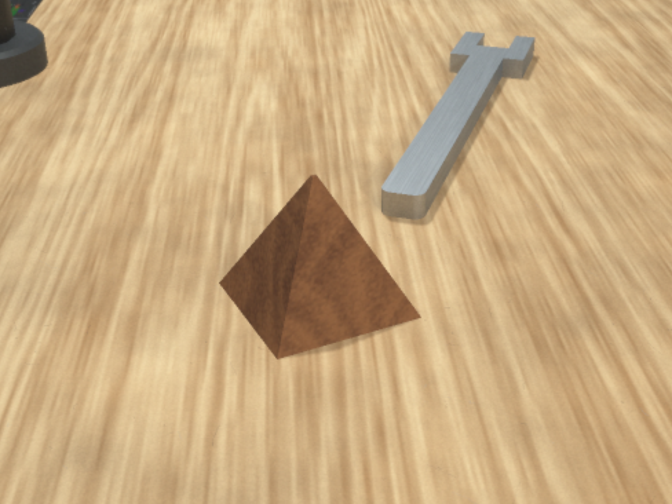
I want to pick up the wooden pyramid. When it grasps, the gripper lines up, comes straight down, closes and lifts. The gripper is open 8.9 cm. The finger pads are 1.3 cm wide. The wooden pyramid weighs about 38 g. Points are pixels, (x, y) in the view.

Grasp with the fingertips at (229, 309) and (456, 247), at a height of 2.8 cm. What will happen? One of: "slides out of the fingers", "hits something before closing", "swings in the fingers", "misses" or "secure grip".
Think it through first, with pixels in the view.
Way in: clear.
Between the pads: nothing. They close 1.2 cm to the side of it.
Answer: misses
